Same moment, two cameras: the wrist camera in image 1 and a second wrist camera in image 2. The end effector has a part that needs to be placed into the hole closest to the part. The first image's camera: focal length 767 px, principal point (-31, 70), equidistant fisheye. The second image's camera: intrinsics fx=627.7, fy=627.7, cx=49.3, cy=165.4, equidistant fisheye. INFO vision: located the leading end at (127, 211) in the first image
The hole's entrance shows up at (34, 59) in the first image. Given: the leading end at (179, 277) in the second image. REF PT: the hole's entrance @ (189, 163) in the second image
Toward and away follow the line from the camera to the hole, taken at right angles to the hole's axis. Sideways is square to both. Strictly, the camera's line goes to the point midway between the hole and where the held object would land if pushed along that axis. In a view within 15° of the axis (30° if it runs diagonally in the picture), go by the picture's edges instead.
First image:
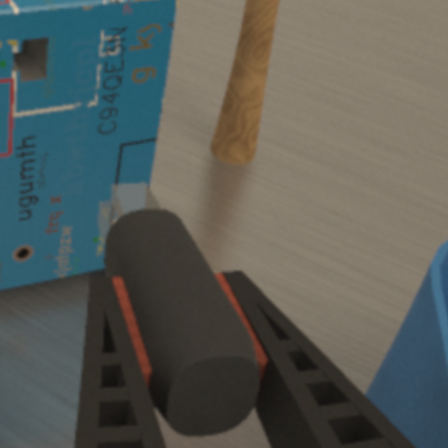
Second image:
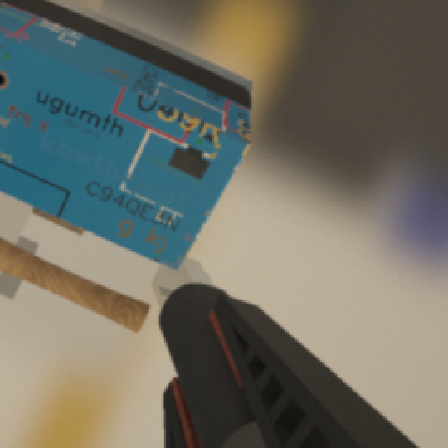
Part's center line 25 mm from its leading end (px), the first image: (158, 276)
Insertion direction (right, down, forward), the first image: [-0.26, -0.47, 0.85]
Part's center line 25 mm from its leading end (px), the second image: (208, 339)
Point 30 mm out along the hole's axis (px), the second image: (180, 211)
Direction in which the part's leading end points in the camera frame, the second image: [-0.05, -0.32, 0.95]
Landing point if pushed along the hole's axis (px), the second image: (199, 155)
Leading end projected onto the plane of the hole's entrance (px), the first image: (19, 55)

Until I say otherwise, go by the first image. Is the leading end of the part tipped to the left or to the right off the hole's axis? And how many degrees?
4 degrees right

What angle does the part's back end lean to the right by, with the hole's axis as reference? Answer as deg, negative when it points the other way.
-4

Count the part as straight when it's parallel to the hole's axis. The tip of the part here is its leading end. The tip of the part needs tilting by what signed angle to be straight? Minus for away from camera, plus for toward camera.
+20°

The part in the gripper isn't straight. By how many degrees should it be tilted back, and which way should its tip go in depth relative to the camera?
20°, tip toward the camera

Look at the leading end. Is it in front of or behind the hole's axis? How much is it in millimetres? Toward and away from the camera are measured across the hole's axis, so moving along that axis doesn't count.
3.7 mm in front

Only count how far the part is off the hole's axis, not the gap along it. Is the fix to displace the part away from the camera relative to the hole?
Yes

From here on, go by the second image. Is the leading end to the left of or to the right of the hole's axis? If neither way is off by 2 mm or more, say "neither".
Right
